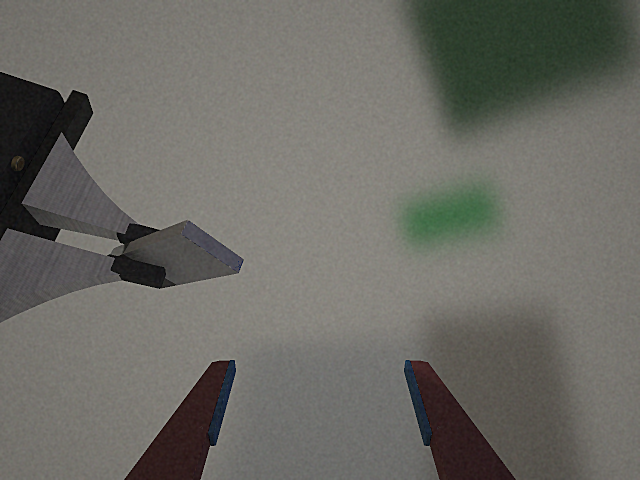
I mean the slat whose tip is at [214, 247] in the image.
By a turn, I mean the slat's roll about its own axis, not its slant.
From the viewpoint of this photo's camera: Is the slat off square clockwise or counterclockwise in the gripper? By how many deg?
clockwise, 8.6°
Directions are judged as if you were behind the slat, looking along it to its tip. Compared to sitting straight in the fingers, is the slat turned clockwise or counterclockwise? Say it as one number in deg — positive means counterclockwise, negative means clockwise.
8.6
